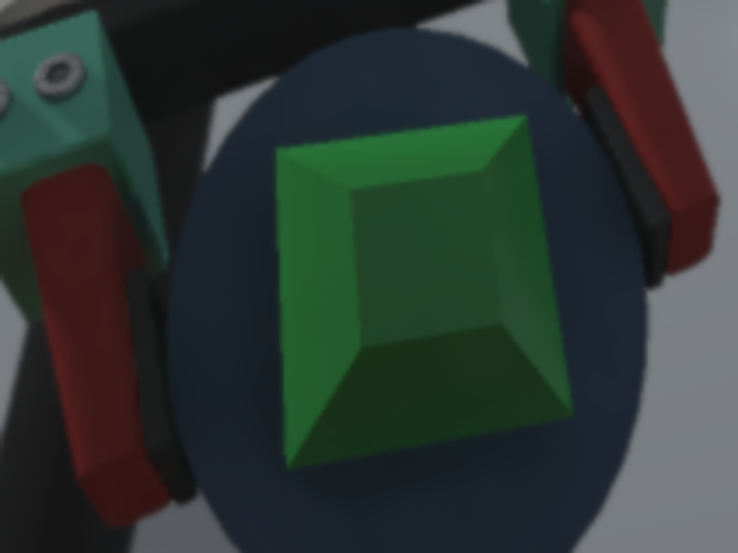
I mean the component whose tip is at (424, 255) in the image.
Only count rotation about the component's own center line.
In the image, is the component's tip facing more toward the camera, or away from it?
Toward

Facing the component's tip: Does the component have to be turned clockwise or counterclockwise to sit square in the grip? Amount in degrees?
Counterclockwise, 12.6°

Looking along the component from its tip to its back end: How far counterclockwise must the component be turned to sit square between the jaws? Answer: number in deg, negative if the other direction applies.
12.6
